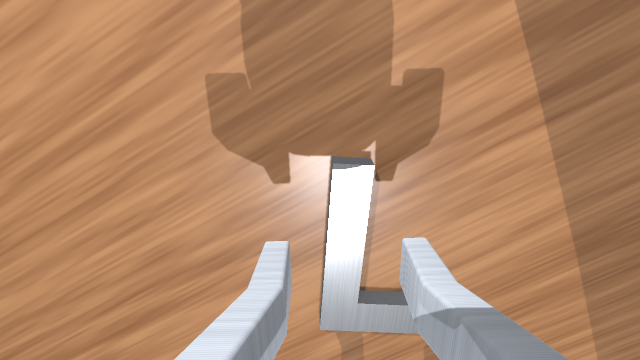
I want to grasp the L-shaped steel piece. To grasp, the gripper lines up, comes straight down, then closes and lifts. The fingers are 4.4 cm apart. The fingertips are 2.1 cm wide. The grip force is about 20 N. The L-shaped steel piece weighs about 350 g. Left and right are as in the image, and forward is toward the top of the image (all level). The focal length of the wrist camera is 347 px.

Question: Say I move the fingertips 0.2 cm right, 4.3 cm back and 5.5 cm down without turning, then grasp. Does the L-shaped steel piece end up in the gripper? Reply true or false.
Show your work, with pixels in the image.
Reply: Open fingertips: (302, 272) and (376, 270)
Their height above the table: 0.9 cm
Way in: clear.
The fingers overlap it by 0.3 cm from their tips.
Width at the pads: 2.2 cm
Once gripped, the pads press on it head-on.
Weight: about 350 g
Center of mass: (363, 272), 1.4 cm horizontally from the middle of where it's gripped
The pads can hold that.
Answer: true

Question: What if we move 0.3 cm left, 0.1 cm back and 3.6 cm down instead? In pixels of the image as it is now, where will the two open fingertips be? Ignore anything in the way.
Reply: (290, 222) and (378, 220)
